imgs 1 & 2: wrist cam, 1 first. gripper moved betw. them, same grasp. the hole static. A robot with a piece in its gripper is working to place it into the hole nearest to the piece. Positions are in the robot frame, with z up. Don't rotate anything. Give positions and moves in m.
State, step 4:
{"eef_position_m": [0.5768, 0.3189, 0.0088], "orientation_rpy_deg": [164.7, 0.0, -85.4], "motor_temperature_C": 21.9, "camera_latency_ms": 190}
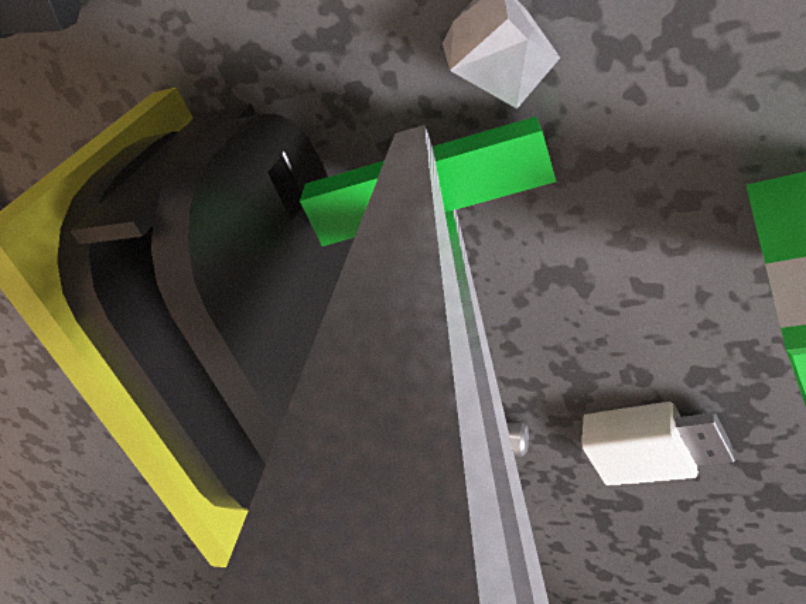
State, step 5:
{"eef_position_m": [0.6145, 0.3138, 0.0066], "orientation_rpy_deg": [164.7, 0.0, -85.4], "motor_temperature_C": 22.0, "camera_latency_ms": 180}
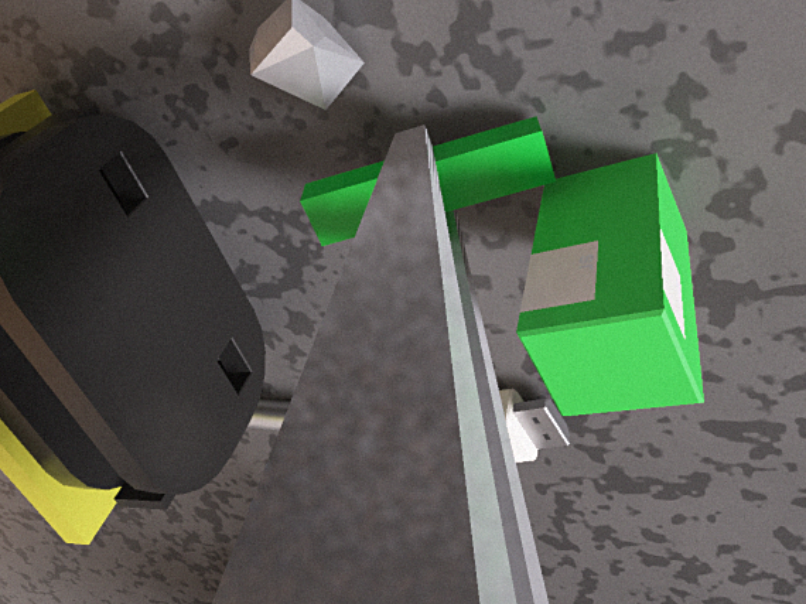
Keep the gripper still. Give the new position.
[0.6145, 0.3138, 0.0066]
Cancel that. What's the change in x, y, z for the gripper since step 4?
[0.0377, -0.0051, -0.0022]
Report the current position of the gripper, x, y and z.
[0.6145, 0.3138, 0.0066]
